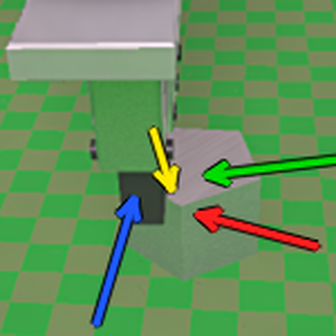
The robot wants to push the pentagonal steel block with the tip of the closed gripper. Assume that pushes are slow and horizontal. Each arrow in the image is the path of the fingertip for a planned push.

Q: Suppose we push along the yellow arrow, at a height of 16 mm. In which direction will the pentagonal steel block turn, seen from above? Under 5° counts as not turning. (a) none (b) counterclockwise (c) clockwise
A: b
